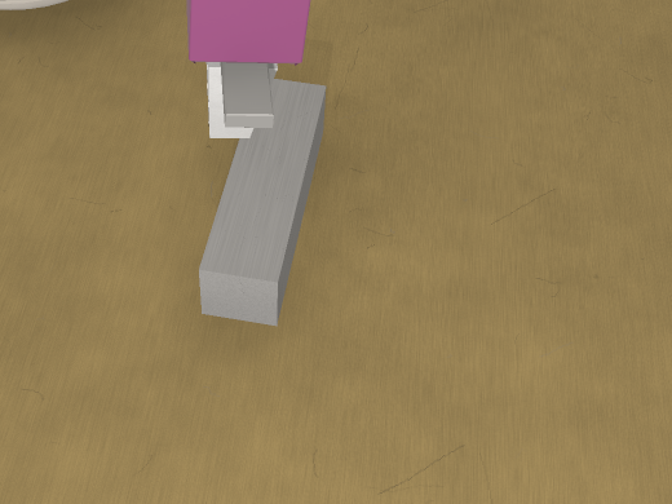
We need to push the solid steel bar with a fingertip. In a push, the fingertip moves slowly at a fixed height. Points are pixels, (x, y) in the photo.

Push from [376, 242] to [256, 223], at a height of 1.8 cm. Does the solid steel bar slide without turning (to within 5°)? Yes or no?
No
